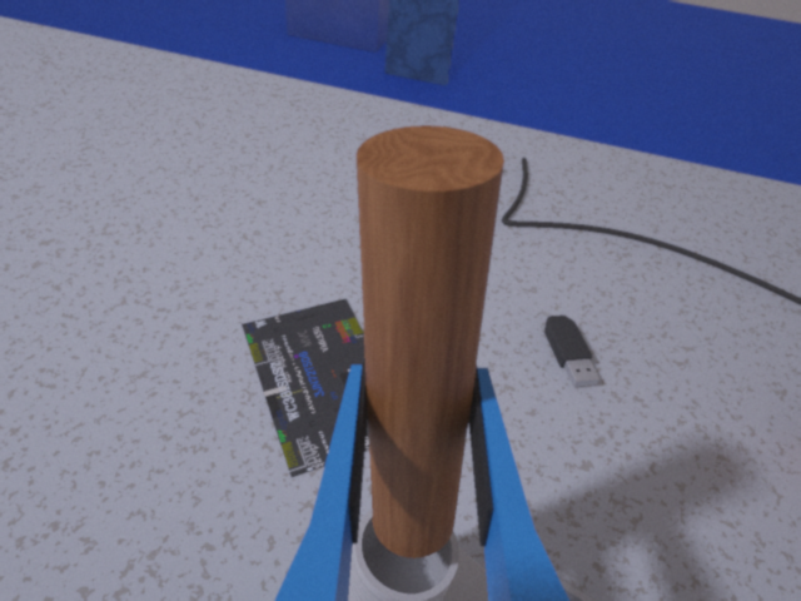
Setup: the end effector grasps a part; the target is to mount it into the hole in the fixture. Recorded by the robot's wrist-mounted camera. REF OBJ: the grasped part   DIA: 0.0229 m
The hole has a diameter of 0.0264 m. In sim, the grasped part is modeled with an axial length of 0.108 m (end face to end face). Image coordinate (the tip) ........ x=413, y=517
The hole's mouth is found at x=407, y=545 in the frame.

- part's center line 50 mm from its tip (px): x=418, y=399
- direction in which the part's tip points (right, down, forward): [-0.01, 0.77, 0.64]
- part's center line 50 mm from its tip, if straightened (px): x=453, y=400
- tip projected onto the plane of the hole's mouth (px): x=407, y=535

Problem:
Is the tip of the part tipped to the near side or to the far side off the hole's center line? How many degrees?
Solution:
far side, 3°

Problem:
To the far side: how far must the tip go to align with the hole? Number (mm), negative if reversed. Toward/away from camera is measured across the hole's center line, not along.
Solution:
-3

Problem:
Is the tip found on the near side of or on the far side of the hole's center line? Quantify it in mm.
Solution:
far side, 3 mm

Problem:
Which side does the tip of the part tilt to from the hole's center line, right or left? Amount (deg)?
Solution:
right, 8°
